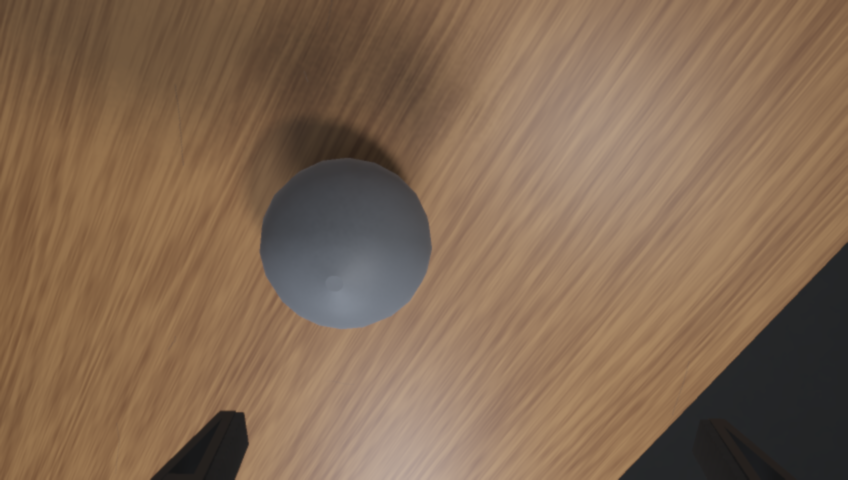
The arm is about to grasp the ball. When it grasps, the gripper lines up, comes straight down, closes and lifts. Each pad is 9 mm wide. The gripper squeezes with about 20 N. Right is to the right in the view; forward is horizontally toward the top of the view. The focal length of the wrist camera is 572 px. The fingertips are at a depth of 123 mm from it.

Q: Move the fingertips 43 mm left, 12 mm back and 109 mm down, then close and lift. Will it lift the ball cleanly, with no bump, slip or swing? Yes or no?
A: Yes

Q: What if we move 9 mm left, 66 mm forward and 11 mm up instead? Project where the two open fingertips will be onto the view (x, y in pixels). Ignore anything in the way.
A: [109, 135] and [750, 144]

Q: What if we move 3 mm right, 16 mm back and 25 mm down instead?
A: [294, 408] and [654, 414]

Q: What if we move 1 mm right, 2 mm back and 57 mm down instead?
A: [305, 299] and [617, 304]

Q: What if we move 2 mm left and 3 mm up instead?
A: [233, 437] and [690, 444]

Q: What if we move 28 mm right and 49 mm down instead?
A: [390, 310] and [718, 315]

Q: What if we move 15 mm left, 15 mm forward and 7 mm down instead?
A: [177, 348] and [622, 355]

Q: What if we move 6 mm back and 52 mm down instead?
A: [299, 323] and [618, 328]
